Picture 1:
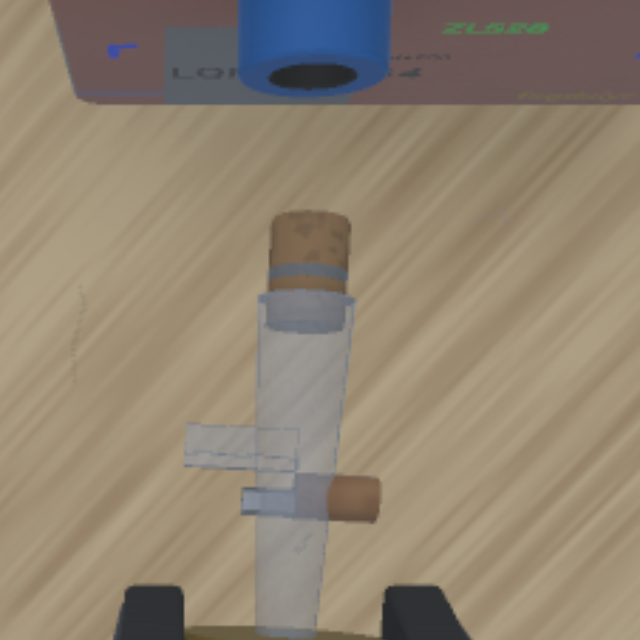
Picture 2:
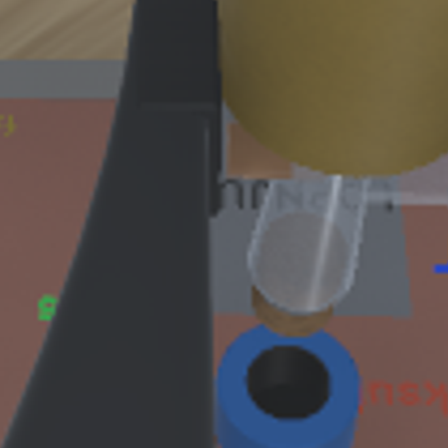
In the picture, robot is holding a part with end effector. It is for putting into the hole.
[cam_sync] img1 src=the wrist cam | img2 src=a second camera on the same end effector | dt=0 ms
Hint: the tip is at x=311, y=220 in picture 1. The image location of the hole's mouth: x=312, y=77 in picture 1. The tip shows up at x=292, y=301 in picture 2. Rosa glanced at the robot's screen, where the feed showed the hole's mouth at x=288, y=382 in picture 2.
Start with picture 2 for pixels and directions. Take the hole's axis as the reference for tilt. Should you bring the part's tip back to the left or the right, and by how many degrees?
The right, 4°

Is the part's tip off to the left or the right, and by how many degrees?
The left, 4°

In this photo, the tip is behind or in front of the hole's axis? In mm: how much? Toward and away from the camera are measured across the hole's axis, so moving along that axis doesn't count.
1.5 mm behind

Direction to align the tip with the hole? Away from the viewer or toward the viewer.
toward

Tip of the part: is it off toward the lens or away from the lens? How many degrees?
Away from the lens, 4°

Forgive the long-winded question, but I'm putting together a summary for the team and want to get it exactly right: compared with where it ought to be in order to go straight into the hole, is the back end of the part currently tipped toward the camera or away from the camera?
Toward
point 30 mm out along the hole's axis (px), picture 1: x=307, y=359
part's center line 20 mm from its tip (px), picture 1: x=300, y=401
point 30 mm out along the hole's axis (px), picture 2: x=303, y=234
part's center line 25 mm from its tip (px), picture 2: x=319, y=183
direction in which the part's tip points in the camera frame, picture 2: [-0.01, 0.60, 0.80]
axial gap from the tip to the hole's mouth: 14.7 mm
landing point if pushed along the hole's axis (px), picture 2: x=285, y=370
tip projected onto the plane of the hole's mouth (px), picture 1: x=313, y=81
